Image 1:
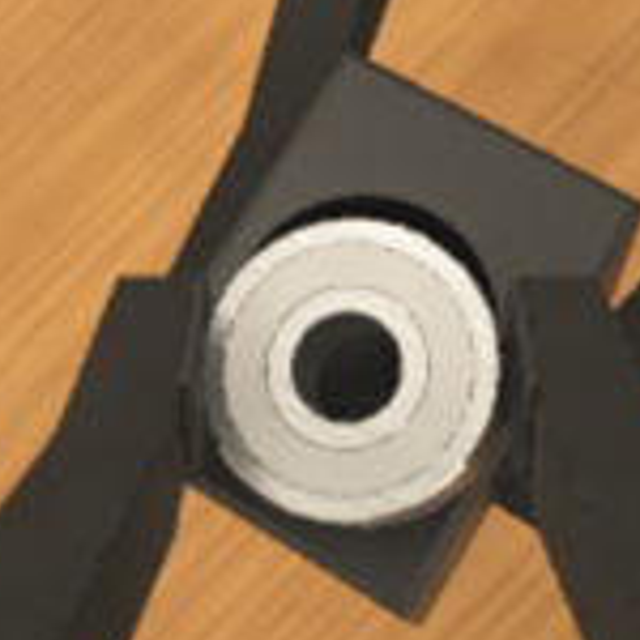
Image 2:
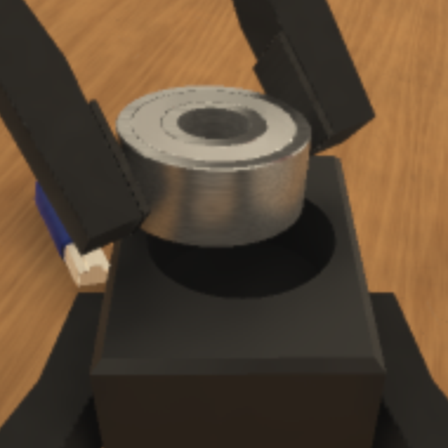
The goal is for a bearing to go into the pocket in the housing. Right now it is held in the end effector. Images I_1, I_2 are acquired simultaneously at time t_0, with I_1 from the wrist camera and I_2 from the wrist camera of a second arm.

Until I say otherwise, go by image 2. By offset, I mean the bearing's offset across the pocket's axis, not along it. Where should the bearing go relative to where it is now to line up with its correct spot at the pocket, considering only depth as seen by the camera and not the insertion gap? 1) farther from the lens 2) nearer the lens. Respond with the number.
2

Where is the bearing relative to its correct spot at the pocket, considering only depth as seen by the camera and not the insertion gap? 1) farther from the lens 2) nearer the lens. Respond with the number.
1

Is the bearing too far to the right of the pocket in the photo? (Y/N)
N

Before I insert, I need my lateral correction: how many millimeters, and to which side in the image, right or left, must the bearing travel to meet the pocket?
5 mm, right

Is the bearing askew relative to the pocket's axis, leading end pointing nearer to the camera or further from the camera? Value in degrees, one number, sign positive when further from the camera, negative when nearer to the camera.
-5

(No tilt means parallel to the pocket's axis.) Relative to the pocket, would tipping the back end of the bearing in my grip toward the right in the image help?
No

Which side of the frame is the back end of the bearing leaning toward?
Right

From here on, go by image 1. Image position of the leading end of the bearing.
[368, 384]

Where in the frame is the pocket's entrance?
[361, 323]

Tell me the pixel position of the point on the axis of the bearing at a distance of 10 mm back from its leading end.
[353, 372]

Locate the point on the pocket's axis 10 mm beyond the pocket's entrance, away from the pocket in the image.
[354, 304]

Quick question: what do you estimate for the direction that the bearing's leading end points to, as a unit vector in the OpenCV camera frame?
[0.19, 0.22, 0.96]

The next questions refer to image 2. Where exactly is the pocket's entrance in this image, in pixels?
[241, 235]

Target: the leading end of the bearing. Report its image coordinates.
[211, 195]

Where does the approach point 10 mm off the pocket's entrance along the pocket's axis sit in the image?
[241, 188]

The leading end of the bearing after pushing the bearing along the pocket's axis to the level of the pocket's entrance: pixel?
[211, 213]

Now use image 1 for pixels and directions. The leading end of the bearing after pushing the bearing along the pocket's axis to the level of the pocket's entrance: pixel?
[370, 390]
